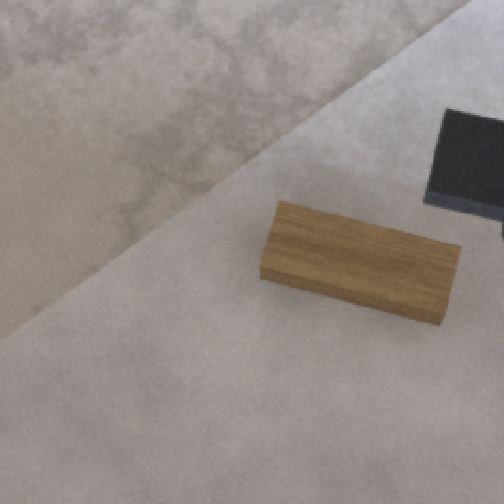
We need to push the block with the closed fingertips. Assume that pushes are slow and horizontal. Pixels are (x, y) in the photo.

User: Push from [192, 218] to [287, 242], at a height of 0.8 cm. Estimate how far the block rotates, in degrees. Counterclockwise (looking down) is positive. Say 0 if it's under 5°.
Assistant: 0
